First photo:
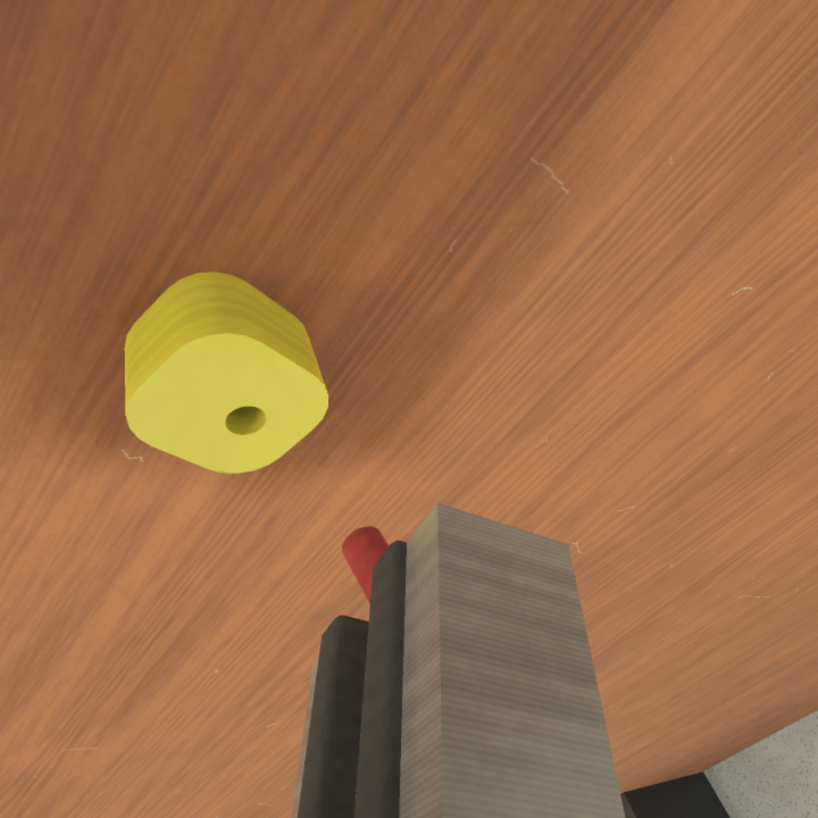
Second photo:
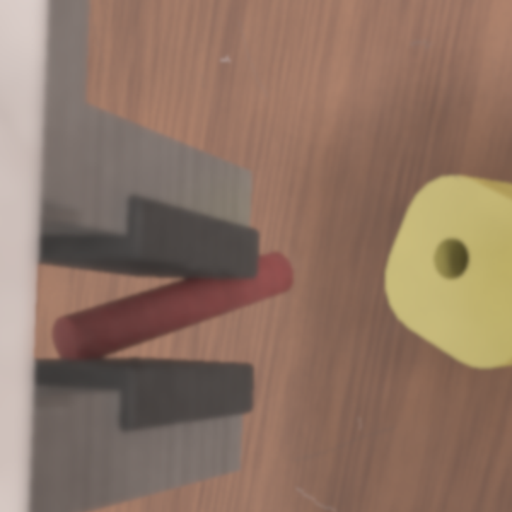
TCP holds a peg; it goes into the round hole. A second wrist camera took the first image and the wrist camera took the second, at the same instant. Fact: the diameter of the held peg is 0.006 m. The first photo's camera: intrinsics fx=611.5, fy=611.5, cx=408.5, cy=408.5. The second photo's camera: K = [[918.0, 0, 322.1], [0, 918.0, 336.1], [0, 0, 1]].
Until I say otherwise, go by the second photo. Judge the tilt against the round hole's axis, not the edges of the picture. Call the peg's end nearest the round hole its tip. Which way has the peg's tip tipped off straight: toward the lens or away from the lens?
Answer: Toward the lens, by 3.0°.
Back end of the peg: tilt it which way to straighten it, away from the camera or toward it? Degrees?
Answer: Toward the camera, 3.0°
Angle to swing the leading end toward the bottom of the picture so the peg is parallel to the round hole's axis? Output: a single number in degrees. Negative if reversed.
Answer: 13.7
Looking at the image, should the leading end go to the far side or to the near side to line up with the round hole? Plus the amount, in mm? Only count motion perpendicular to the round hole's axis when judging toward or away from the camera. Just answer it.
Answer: Near side, 12.1 mm
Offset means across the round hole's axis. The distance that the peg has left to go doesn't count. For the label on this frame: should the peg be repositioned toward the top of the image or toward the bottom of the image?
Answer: Top
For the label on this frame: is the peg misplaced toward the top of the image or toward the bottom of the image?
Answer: Bottom
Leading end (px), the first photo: (360, 541)
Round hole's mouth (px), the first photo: (246, 420)
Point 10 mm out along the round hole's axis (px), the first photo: (255, 468)
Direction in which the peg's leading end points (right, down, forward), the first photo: [-0.45, -0.50, 0.74]
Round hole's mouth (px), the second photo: (451, 258)
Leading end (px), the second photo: (280, 271)
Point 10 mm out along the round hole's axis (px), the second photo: (413, 257)
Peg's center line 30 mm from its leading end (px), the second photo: (100, 331)
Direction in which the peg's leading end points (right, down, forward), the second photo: [0.68, -0.28, 0.68]
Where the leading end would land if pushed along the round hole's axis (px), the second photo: (386, 272)
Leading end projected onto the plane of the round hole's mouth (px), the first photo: (321, 418)
